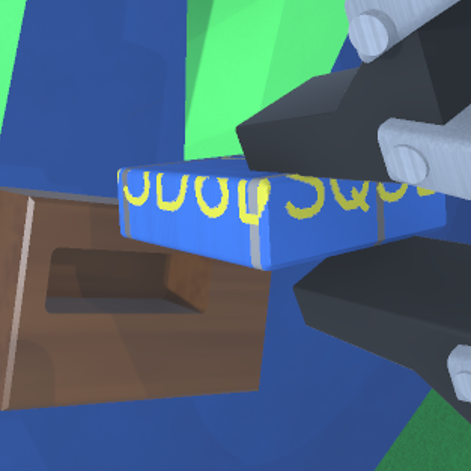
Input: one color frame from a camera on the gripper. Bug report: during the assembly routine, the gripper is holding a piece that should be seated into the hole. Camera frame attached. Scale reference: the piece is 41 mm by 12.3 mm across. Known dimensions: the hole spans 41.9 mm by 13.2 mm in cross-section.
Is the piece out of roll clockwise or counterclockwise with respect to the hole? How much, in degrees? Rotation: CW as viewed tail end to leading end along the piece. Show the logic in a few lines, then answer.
Across its leading end, its midline runs from [204, 162] to [207, 217]
Matched to the hole, that would run from [208, 162] to [202, 217]
So it's rolled about 12° counterclockwise
Final answer: Counterclockwise, 12°

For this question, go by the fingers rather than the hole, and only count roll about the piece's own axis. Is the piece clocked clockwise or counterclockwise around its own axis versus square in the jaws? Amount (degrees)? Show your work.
Across its leading end, its midline runs from [204, 162] to [207, 217]
Square in the fingers, that would run from [196, 165] to [215, 213]
So it's rolled about 22° clockwise
Final answer: Clockwise, 22°

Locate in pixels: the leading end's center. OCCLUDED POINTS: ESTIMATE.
[205, 189]

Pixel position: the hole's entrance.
[135, 282]

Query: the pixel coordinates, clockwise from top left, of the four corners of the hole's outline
[52, 246], [213, 256], [206, 314], [43, 313]

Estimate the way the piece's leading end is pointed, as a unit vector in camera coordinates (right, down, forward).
[-0.51, -0.01, 0.86]

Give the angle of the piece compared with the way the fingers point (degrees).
1°

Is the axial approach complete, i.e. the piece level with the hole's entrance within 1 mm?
No

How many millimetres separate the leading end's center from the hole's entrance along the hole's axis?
19.0 mm

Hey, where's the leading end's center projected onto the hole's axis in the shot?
[191, 303]

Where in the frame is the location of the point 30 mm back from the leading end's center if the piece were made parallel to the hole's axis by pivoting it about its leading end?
[334, 206]

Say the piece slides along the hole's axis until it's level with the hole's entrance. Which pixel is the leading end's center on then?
[148, 182]
